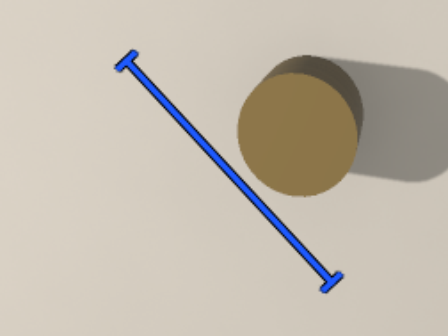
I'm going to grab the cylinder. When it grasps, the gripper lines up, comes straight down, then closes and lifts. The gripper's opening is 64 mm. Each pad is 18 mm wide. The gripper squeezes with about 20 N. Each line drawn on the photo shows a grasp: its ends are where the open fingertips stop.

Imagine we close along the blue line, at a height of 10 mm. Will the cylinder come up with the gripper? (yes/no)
no
